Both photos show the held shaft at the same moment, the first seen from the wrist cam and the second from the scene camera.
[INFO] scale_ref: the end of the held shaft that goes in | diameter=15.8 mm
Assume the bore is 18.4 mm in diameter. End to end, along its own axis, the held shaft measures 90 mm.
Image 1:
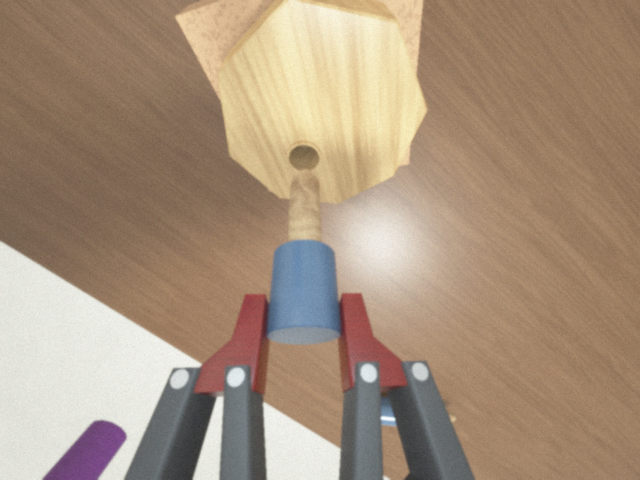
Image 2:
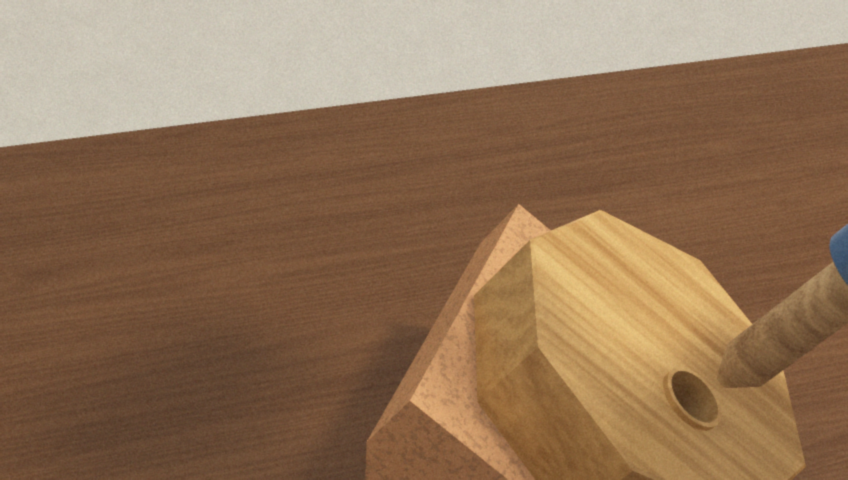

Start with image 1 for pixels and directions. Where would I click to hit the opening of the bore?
(304,158)
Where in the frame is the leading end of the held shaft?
(305,172)
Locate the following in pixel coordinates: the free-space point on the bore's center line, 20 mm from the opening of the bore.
(303,181)
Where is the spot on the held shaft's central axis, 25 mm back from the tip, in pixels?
(304,204)
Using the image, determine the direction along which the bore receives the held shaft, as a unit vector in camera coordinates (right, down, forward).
[-0.03, -0.81, 0.59]
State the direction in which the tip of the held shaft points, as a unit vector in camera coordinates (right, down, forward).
[-0.03, -0.82, 0.57]
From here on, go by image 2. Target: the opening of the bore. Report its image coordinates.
(694,396)
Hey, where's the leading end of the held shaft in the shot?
(723,380)
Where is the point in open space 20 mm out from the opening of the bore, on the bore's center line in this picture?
(740,360)
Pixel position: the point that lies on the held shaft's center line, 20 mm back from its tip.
(771,344)
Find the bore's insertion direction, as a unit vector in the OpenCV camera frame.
[-0.55, 0.59, 0.59]
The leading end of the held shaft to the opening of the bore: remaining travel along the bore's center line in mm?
10.9 mm
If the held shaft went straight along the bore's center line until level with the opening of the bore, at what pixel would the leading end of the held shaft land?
(699,399)
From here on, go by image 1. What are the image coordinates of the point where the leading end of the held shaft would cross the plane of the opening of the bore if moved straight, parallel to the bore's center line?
(305,161)
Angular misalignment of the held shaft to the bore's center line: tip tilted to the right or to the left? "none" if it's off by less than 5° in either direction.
none
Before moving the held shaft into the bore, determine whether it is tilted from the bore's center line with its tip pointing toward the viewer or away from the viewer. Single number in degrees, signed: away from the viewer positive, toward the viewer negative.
-1
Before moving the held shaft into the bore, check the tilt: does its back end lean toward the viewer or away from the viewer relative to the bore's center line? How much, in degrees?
1° away
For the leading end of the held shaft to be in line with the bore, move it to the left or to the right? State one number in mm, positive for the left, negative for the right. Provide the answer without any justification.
+0.7
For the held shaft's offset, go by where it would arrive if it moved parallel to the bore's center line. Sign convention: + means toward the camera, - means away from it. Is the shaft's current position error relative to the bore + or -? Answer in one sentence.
The error is -.
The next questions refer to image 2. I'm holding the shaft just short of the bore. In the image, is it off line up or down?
down
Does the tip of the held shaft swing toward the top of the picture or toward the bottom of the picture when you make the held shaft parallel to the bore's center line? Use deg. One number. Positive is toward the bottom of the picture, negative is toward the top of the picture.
+1
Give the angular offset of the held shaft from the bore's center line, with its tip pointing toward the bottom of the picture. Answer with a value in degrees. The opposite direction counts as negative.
-1
